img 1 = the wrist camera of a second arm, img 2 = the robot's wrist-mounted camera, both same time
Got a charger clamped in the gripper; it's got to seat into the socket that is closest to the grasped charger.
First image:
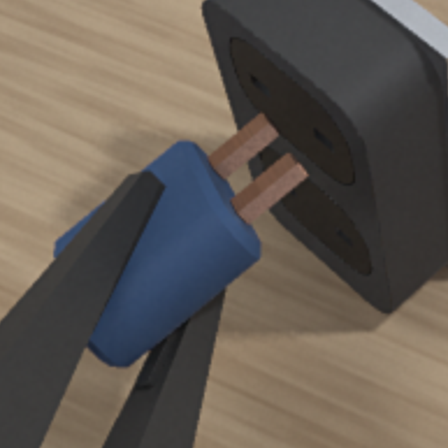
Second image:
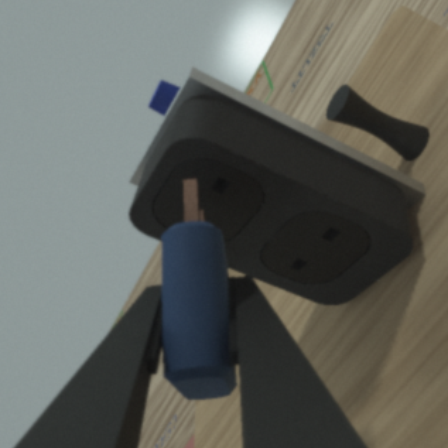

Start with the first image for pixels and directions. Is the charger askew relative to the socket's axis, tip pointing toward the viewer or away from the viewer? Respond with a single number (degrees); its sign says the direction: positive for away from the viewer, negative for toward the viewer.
-20.3
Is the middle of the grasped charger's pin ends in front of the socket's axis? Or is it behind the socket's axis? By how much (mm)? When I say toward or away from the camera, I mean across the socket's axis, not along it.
In front, 11.4 mm
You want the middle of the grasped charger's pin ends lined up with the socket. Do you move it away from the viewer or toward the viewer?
Away
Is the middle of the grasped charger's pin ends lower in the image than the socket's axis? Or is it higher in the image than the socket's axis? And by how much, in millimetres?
Lower, 4.4 mm
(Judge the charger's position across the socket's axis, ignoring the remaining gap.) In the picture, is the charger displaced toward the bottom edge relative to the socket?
Yes
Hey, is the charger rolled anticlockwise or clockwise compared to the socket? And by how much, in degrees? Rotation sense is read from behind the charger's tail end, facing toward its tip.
Anticlockwise, 29.6°
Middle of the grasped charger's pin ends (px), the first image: [285, 141]
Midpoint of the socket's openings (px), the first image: [291, 112]
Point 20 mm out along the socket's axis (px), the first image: [225, 165]
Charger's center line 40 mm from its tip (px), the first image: [145, 257]
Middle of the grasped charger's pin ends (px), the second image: [194, 198]
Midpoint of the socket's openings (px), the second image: [206, 204]
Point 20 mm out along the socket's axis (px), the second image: [197, 249]
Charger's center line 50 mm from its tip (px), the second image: [202, 360]
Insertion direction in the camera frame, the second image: [0.08, -0.67, 0.74]
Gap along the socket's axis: 9.0 mm
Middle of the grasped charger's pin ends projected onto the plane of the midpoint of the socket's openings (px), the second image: [199, 179]
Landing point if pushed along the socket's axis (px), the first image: [315, 117]
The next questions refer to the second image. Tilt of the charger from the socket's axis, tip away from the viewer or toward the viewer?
Toward
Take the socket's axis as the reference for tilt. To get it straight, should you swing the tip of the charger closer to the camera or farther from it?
farther
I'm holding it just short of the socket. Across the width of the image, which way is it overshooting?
To the left.
